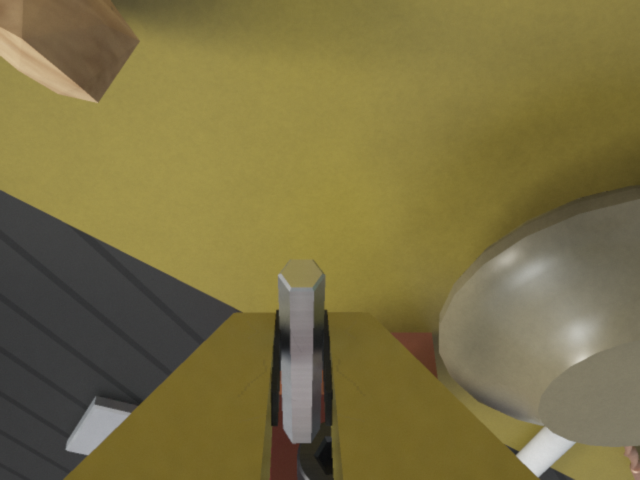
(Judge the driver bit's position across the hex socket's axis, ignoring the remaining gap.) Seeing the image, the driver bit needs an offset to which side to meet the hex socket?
The right
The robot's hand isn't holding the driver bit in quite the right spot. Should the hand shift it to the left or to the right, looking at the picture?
It should shift it to the right.
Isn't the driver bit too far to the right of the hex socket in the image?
No
